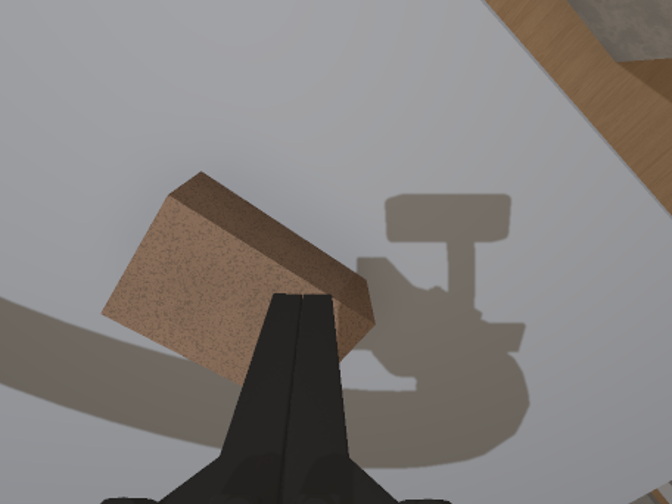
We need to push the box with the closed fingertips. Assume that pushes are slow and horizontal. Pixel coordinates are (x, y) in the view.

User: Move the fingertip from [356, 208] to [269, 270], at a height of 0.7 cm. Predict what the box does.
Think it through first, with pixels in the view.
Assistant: In the view, it goes mostly left.
The center of mass is at [248, 294]. Projected to the push's height, it's at [253, 281].
The push's line passes through the center of mass.
Pushing left, through the center of mass, slides it with almost no turn.
Answer: It slides along with almost no turn.
